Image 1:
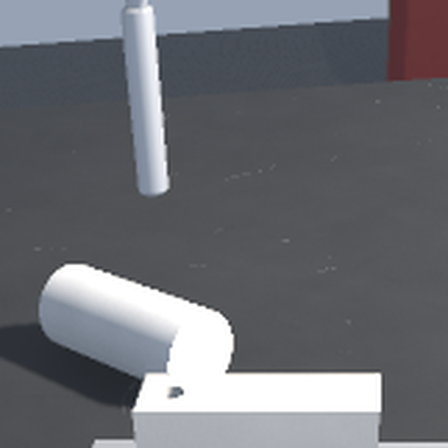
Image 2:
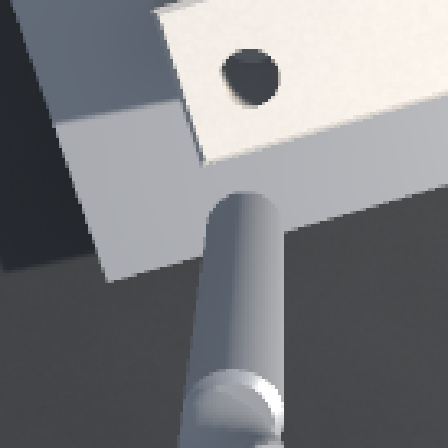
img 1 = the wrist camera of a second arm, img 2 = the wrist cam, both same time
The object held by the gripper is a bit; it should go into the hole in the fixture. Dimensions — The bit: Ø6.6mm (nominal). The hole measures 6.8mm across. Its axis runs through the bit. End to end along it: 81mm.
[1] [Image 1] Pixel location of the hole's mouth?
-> (170,392)
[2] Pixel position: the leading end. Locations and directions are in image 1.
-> (153,192)
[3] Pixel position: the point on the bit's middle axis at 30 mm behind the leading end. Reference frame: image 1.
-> (139,42)
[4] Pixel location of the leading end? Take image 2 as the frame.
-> (245,226)
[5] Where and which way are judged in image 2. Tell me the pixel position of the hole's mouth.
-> (249,78)
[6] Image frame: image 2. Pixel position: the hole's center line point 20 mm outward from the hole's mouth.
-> (247,128)
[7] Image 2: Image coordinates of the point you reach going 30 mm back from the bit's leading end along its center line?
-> (235,378)
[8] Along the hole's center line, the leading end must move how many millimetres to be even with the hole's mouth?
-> 48.9 mm
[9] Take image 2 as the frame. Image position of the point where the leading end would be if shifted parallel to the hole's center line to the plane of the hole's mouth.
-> (250,78)
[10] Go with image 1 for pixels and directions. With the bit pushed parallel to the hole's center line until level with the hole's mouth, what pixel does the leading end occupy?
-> (171,392)
